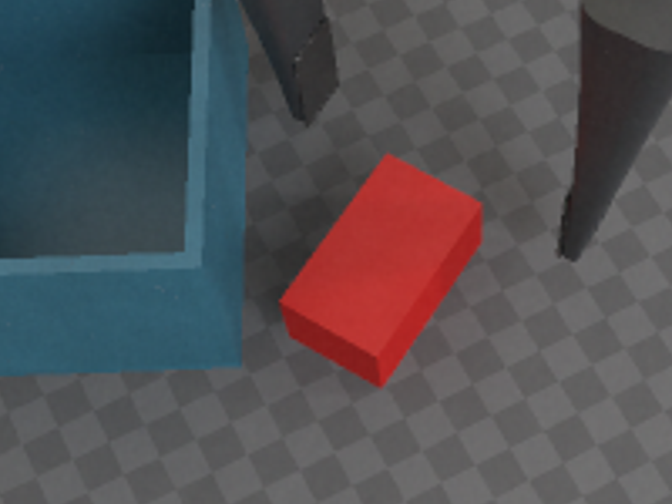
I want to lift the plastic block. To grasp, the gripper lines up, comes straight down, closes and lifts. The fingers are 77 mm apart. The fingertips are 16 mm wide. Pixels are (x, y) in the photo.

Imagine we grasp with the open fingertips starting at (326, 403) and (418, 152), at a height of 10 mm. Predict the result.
It's held firmly, and lifts cleanly.
